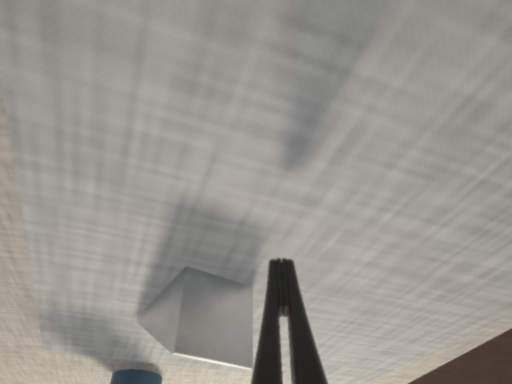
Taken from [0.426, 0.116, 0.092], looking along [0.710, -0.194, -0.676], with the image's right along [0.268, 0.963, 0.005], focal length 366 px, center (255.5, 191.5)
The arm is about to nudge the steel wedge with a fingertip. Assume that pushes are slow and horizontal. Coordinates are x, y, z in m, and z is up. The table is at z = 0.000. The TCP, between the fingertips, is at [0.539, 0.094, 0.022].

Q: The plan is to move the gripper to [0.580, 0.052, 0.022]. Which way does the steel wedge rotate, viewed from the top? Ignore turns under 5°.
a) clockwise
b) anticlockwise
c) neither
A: c
